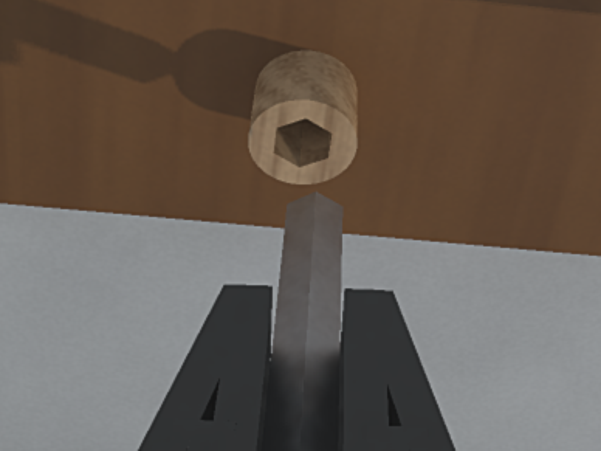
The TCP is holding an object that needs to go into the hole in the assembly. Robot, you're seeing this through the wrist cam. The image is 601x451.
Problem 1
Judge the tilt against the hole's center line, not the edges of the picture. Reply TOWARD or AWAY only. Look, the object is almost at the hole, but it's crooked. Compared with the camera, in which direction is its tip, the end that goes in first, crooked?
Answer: AWAY

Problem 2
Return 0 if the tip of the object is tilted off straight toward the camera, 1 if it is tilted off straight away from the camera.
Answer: 1

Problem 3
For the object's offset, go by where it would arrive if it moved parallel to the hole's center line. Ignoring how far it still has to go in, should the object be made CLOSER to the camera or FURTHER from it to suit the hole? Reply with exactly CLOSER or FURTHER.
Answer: CLOSER

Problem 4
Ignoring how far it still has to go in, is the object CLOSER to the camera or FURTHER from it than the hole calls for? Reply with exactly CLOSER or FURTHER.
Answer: FURTHER

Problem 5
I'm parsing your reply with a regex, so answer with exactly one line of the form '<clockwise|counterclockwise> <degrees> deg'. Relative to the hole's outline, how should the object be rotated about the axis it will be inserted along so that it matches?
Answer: clockwise 4 deg

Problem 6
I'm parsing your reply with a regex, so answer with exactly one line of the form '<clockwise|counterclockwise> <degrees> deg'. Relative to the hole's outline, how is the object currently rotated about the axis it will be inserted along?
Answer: counterclockwise 4 deg

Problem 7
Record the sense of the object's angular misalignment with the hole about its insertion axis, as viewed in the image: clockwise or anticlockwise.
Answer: anticlockwise

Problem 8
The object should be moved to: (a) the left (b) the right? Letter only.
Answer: a
